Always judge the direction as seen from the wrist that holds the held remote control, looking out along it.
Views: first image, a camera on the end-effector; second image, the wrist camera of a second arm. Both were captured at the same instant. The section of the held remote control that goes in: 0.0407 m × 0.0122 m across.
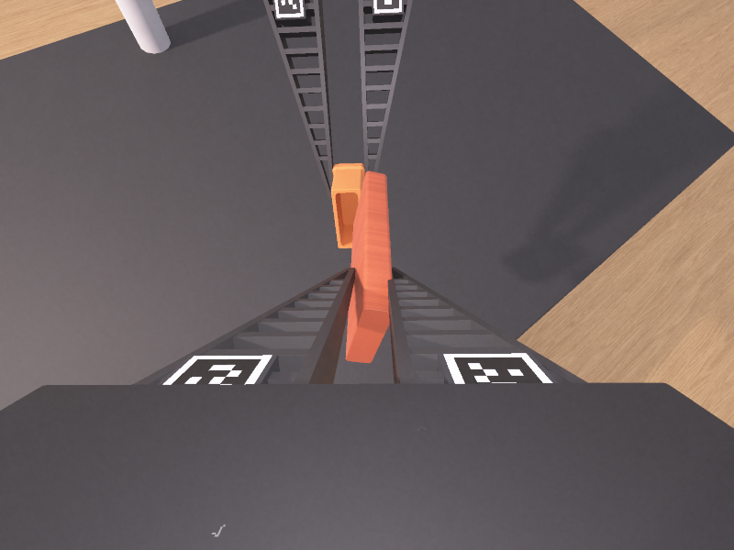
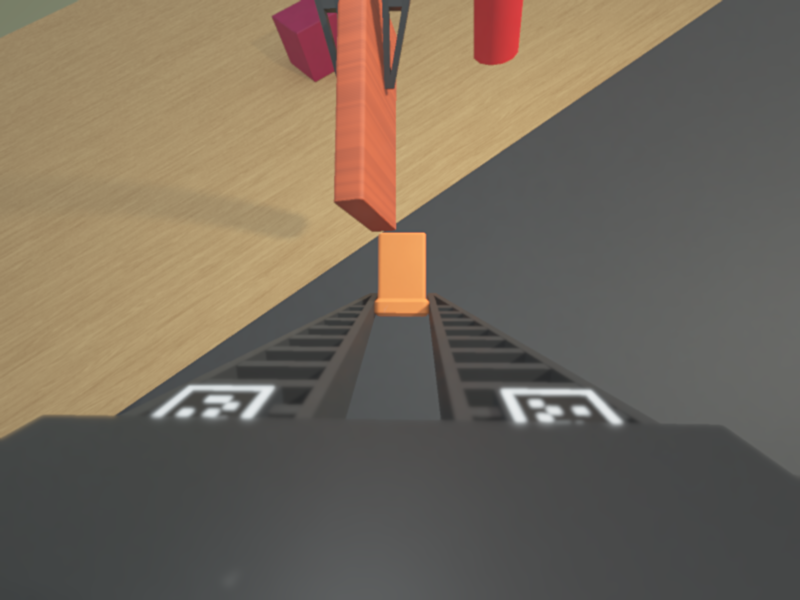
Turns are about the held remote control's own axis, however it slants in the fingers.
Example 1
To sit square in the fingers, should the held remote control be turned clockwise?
No
